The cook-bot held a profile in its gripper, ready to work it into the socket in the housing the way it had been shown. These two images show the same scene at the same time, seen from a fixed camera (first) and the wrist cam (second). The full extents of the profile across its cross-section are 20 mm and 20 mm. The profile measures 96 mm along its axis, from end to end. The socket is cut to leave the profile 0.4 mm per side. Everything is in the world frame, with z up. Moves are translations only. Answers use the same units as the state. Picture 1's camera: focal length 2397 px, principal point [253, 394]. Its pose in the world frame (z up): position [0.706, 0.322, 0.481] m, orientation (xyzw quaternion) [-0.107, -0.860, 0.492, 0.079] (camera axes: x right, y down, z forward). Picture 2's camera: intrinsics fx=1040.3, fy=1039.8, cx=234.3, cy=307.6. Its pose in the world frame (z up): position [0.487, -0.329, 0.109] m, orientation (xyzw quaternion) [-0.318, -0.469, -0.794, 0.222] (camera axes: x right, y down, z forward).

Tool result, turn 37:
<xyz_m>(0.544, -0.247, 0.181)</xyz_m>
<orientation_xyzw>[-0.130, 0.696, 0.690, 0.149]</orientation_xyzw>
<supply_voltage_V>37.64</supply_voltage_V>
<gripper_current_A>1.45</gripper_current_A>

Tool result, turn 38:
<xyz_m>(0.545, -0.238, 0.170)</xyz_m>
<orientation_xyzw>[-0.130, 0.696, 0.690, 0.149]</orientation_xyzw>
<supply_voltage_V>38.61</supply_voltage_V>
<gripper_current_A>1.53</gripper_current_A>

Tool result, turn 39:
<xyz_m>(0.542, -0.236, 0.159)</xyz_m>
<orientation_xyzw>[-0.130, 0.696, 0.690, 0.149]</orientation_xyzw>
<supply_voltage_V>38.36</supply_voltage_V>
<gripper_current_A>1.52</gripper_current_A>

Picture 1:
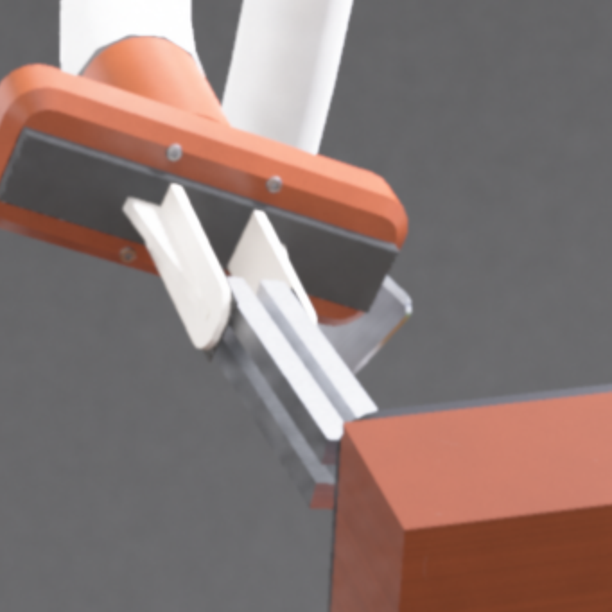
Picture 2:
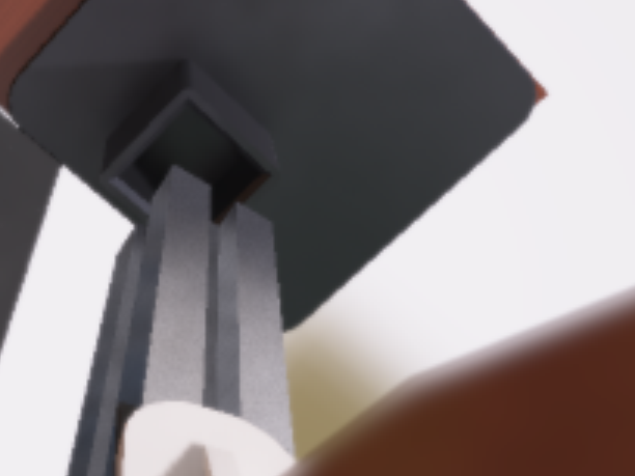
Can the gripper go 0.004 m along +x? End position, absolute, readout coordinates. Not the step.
(0.546, -0.236, 0.159)
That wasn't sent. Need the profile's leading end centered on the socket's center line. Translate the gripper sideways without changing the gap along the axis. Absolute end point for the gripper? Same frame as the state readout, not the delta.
(0.542, -0.236, 0.159)
